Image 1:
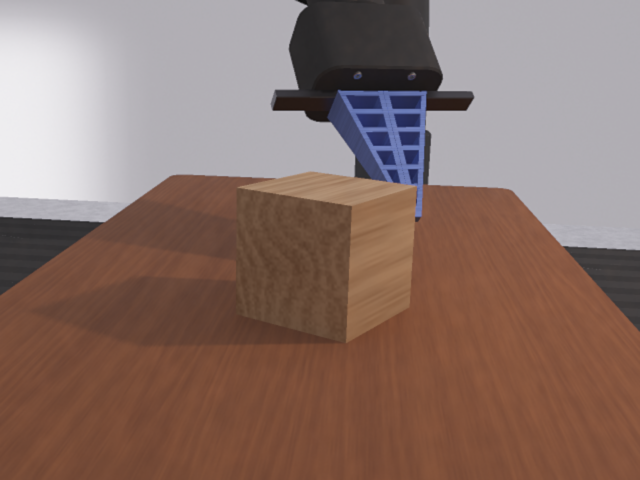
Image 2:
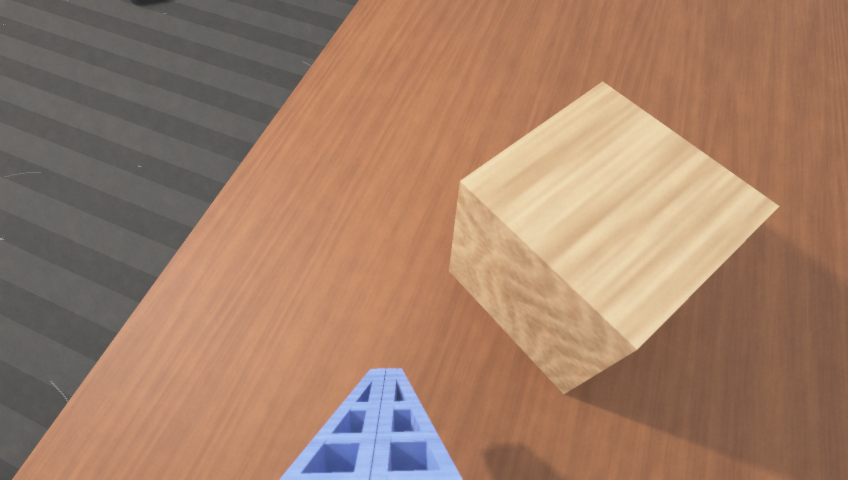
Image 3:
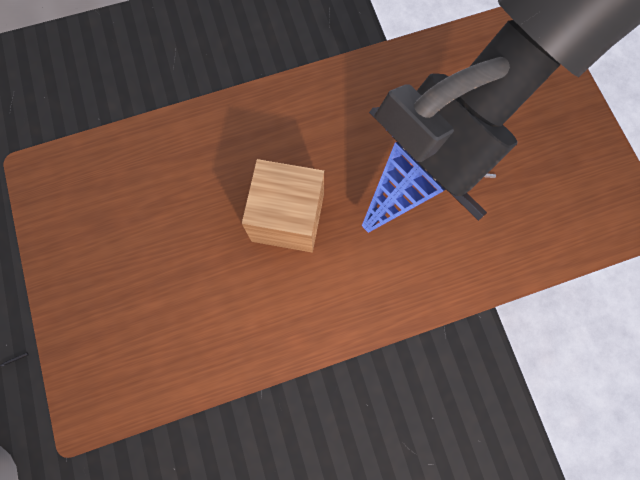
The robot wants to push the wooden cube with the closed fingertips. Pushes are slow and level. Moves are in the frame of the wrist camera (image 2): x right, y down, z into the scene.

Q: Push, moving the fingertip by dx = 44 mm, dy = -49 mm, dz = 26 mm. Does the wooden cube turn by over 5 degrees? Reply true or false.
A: true

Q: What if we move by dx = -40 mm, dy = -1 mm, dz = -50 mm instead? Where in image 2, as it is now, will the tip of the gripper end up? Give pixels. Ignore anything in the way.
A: (126, 459)

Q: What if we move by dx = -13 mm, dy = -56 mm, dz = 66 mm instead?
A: (368, 199)
